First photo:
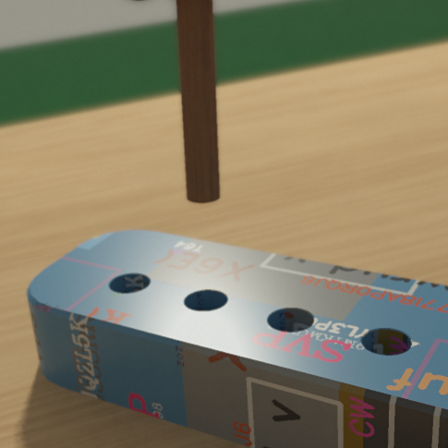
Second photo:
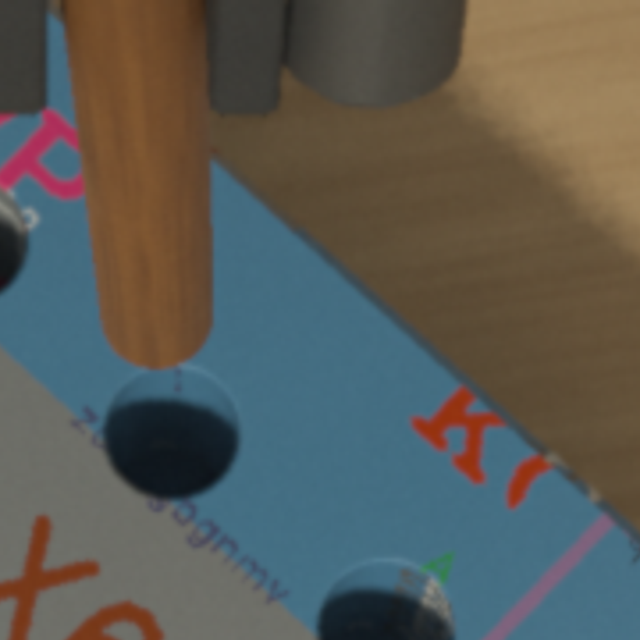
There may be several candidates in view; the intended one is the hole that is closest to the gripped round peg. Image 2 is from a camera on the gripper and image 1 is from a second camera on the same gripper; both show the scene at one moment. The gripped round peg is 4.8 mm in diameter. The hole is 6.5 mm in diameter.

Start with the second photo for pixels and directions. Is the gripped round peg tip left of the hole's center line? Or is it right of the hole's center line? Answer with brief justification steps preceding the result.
Tip at (157, 314), hole at (171, 432)
Gap along the axis ≈ 16.6 mm
Pushed straight in, it lands at (153, 433)
Its miss has a component of 18.6 px left
Scale that way ≈ 21.06 px/mm
Offset = 18.6 / 21.06 = 0.9 mm
Answer: left
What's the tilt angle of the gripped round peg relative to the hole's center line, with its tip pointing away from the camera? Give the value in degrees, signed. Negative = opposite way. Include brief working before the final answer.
Tip at (157, 314)
30 mm back along its center line: (136, 25)
If it were straight, that would be at (167, 6)
The difference has a component of 19.1 px toward the camera
At about 28.76 px/mm, that's 19.1 / 28.76 = 0.7 mm
Its top leans asin(0.7 / 30) = 1° that way, so its tip points away from the camera
Answer: 1
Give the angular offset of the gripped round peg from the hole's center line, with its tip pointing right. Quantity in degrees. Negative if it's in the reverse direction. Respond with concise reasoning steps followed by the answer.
Tip at (157, 314)
30 mm back along its center line: (136, 25)
If it were straight, that would be at (167, 6)
The difference has a component of 30.2 px left
At about 30.02 px/mm, that's 30.2 / 30.02 = 1.0 mm
Its top leans asin(1.0 / 30) = 2° that way, so its tip points right
Answer: 2
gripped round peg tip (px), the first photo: (203, 197)
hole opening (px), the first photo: (205, 300)
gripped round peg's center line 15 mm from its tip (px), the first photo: (198, 93)
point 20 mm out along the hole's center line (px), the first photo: (195, 175)
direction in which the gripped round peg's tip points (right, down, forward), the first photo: [0.06, 0.91, 0.41]
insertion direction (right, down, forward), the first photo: [0.09, 0.90, 0.43]
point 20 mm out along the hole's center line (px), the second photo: (179, 284)
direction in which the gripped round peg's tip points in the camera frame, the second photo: [0.06, 0.09, 0.99]
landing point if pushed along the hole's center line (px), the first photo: (211, 299)
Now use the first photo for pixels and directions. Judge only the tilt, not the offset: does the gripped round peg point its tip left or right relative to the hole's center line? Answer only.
left
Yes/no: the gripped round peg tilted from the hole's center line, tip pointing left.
yes
